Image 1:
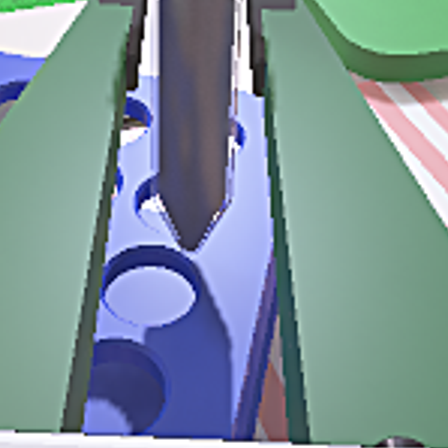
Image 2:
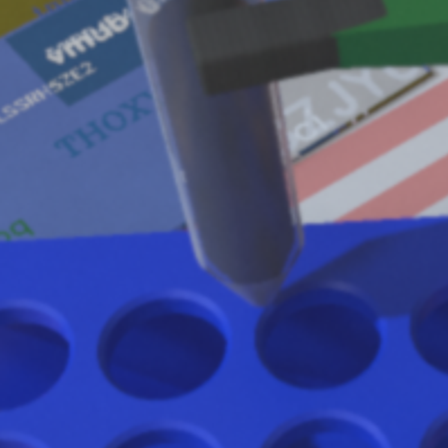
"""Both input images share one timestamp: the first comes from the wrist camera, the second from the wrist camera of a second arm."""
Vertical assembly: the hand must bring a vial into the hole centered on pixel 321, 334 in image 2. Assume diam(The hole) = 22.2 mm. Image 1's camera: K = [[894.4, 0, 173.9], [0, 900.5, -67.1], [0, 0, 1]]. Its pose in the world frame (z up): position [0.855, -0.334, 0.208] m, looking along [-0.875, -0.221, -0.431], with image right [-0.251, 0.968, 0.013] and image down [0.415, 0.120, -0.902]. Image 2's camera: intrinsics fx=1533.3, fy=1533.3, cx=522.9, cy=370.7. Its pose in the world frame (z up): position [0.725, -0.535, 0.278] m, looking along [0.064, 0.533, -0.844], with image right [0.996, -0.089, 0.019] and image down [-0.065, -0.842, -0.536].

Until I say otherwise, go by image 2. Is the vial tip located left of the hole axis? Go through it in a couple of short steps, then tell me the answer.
Tip at (261, 297), hole at (321, 334)
Gap along the axis ≈ 2.9 mm
Pushed straight in, it lands at (263, 305)
Its miss has a component of 51.3 px left
Scale that way ≈ 5.48 px/mm
Offset = 51.3 / 5.48 = 9.4 mm
Final answer: Yes

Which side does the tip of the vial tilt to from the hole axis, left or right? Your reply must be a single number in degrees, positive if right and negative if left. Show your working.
Tip at (261, 297)
50 mm back along its center line: (221, 112)
If it were straight, that would be at (221, 112)
The difference has a component of 0.0 px left
At about 6.48 px/mm, that's 0.0 / 6.48 = 0.0 mm
Its top leans asin(0.0 / 50) = 0° that way
Final answer: 0

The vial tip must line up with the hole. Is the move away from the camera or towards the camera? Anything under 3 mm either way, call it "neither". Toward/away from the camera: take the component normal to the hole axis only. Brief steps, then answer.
Image 2: tip at (261, 297), hole at (321, 334)
Image 1: tip at (190, 247), hole at (150, 283)
Let g be the gap along the axis, d the offset away from image 2's camera, and s the offset to the right in image 2
s ≈ -9.4 mm
In image 2 it looks 8.4 mm out along the axis: 0.56 g + 0.83 d + 0.02 s = 8.4
In image 1 it looks 7.9 mm out along the axis: 0.68 g - 0.1 d - 0.72 s = 7.9
Solving: g = 2.9 mm, d = 8.4 mm
Final answer: Towards
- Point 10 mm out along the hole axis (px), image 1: (150, 251)
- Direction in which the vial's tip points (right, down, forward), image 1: [-0.01, 0.90, 0.43]
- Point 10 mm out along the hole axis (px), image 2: (315, 302)
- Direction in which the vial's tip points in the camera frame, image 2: [-0.02, 0.54, 0.84]
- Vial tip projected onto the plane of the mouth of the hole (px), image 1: (189, 256)

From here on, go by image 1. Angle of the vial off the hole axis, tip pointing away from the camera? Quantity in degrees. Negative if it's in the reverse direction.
0
